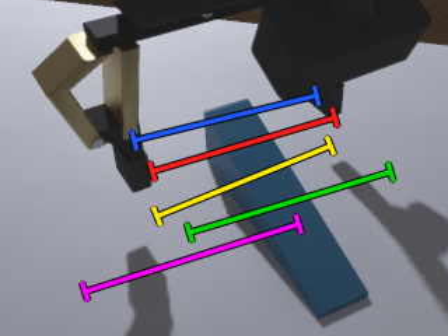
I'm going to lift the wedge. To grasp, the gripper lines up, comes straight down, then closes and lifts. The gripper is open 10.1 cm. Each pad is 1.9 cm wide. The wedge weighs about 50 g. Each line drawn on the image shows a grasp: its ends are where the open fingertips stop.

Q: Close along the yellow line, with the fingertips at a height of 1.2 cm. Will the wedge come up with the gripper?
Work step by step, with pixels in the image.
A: Open fingertips: (156, 216) and (330, 145)
Way in: clear.
The fingers overlap it by 1.6 cm from their tips.
Width at the pads: 2.5 cm
Once gripped, the pads press on it head-on.
Weight: about 50 g
Center of mass: (263, 183), 0.7 cm horizontally from the middle of where it's gripped
The pads can hold that.
Answer: Yes
